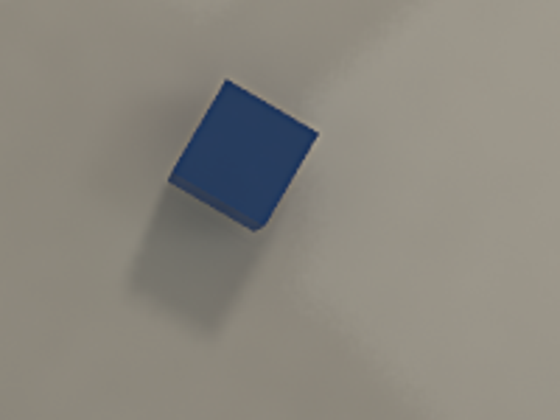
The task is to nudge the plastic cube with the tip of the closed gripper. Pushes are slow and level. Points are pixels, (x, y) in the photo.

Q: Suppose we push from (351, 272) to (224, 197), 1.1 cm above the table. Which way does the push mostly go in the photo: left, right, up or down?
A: left

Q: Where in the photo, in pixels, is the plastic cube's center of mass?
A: (240, 157)

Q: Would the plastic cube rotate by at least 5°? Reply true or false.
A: true
